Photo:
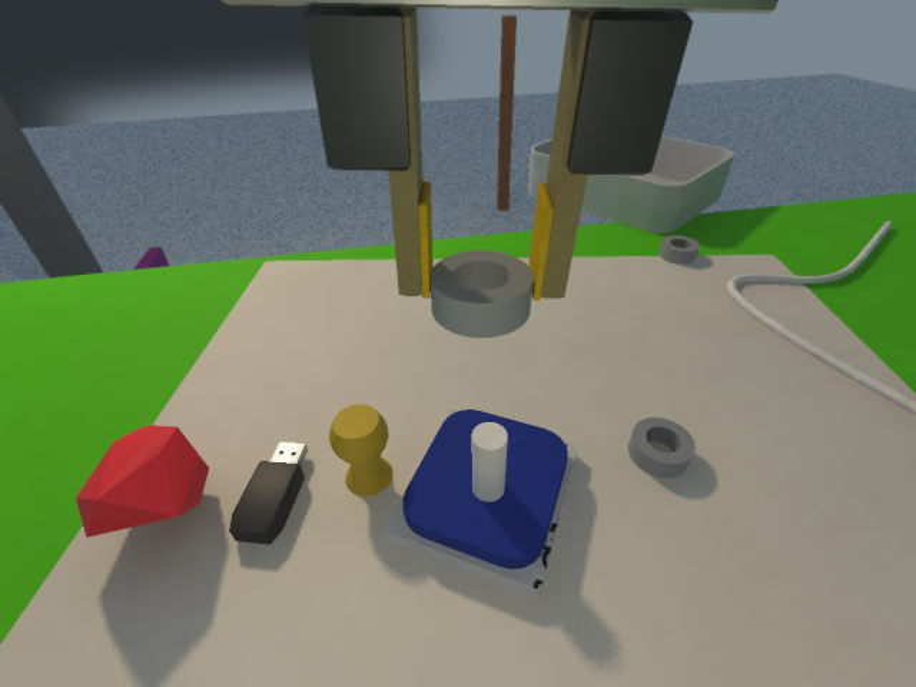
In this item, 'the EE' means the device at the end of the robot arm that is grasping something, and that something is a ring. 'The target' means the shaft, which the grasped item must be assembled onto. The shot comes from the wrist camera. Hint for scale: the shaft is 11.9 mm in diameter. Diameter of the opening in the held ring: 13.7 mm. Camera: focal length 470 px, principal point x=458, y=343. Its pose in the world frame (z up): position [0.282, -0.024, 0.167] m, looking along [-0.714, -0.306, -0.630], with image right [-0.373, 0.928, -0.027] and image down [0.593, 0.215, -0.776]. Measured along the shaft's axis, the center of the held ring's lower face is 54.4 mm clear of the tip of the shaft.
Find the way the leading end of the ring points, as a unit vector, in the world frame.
[0.01, -0.01, -1.00]
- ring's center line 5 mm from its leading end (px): x=481, y=291
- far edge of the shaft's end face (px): x=489, y=422
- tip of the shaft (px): x=489, y=435
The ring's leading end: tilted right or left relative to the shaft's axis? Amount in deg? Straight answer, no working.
left, 0.7°
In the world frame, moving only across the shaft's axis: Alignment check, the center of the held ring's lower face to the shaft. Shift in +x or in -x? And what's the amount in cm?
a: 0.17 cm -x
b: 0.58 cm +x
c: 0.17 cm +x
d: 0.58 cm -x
d
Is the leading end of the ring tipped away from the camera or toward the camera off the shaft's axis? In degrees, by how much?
toward, 0.6°
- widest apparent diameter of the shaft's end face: 36 px
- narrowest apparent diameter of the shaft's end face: 28 px
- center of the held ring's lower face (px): x=480, y=308
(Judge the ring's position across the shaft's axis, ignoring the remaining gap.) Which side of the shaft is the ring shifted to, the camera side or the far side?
The camera side, 5.1 mm.
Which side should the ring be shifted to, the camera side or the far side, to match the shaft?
The far side, 5.1 mm.
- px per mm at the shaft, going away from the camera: 2.4
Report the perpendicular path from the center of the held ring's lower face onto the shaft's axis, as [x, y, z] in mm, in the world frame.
[-5.8, 1.2, 0.0]
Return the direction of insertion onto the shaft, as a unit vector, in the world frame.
[0.00, 0.00, -1.00]
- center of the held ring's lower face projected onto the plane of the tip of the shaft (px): x=480, y=447
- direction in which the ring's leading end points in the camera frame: [0.01, 0.78, 0.62]
